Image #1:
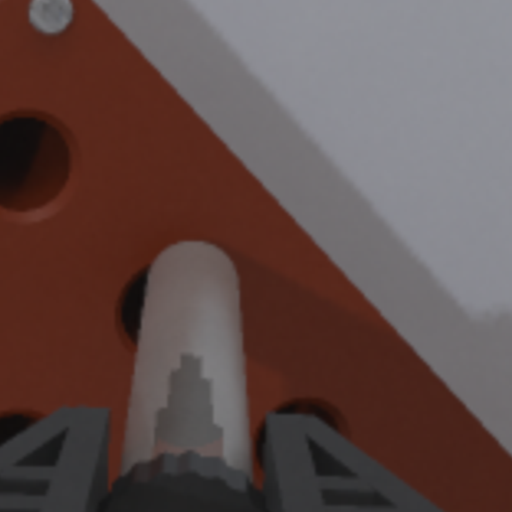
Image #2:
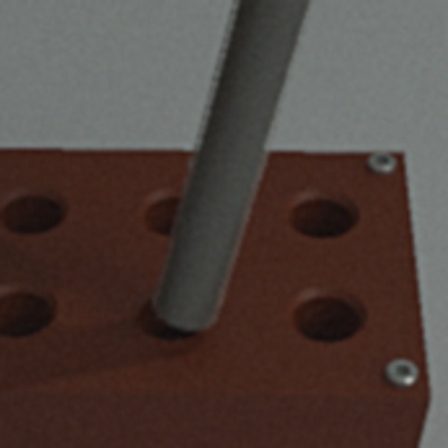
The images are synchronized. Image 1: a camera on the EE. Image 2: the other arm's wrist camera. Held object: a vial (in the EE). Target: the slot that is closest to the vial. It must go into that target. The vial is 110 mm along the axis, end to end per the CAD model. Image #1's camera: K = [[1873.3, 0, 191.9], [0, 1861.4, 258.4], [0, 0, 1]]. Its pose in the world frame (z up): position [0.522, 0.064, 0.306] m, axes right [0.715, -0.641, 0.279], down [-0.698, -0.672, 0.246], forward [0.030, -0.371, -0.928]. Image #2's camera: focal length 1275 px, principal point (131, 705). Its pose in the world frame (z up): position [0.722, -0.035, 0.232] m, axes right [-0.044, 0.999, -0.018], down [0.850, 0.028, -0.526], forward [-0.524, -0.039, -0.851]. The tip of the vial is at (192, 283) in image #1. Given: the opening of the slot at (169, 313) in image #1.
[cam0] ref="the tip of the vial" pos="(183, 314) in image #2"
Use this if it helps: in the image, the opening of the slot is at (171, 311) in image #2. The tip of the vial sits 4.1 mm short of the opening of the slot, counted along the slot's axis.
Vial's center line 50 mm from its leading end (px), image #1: (189, 375)
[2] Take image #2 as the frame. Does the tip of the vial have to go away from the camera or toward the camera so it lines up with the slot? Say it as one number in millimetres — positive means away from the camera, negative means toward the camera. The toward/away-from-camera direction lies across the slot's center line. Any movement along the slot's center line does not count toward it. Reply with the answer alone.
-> 5.4
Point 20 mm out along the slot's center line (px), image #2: (172, 226)
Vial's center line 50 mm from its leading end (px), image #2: (259, 51)
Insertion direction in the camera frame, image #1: [-0.28, -0.25, 0.93]
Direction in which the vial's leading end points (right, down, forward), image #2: [-0.22, 0.65, 0.73]
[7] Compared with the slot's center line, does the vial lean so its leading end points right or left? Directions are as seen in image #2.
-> Left
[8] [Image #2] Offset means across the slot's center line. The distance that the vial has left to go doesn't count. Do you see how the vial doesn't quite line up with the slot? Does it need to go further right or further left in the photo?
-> It needs to go further left.
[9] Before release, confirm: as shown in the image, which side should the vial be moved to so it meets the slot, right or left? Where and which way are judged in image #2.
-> Left
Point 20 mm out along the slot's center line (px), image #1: (209, 353)
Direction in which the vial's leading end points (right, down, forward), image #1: [0.01, -0.20, 0.98]
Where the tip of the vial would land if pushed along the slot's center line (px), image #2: (183, 330)
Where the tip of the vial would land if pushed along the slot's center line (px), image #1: (184, 276)
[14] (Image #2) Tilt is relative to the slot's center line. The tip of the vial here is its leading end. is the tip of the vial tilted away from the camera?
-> no
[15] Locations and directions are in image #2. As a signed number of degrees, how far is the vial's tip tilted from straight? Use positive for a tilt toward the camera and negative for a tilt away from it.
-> +10.2°
